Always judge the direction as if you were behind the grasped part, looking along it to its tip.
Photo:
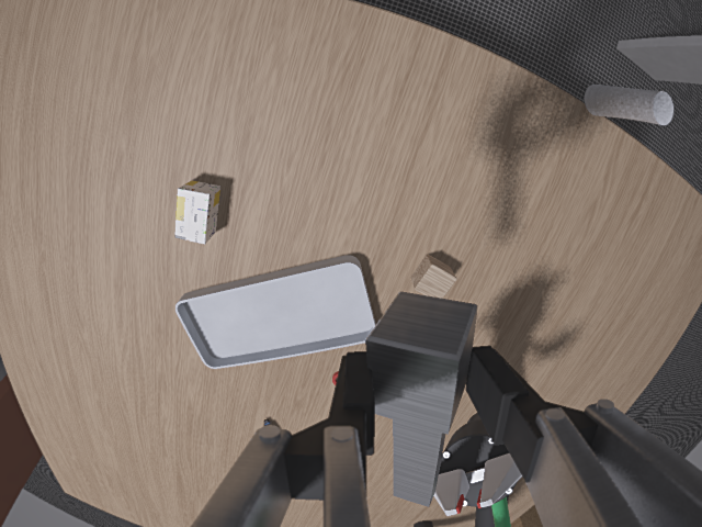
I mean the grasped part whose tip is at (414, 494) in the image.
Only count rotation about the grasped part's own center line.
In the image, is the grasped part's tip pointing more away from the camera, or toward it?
away
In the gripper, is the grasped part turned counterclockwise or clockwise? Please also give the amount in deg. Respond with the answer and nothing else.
27° clockwise
